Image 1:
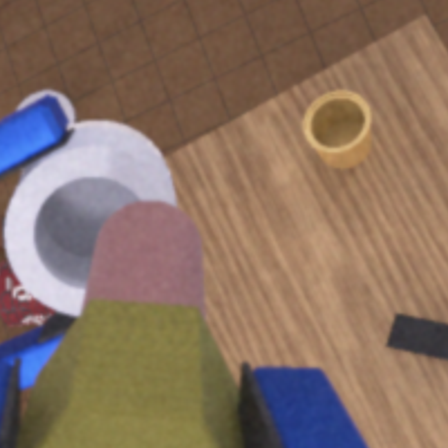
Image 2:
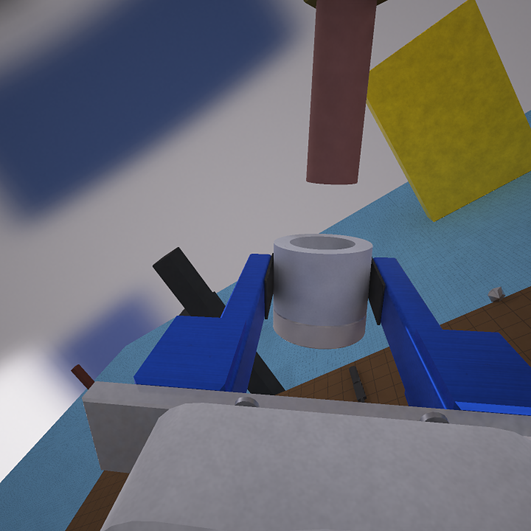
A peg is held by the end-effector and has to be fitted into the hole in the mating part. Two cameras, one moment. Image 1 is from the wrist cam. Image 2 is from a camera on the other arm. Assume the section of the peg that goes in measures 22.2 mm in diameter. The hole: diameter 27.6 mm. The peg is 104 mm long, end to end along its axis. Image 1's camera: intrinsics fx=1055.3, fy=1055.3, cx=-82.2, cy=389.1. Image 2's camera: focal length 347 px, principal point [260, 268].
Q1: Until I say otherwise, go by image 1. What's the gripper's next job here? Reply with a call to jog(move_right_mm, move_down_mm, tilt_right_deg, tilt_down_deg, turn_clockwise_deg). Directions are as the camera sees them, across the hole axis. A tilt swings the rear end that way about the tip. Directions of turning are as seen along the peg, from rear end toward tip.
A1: jog(-12.3, 3.3, 3, -3, 0)
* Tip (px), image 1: [148, 250]
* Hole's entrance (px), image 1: [91, 234]
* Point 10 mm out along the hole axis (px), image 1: [90, 245]
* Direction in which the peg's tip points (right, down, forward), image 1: [0.22, -0.43, 0.87]
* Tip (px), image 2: [331, 181]
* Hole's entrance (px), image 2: [322, 242]
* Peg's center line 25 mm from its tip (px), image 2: [336, 120]
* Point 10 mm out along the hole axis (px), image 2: [323, 219]
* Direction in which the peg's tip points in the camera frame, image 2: [-0.01, 0.94, 0.35]
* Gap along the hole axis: 24.8 mm
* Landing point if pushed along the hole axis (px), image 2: [328, 237]
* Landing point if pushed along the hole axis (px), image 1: [145, 222]
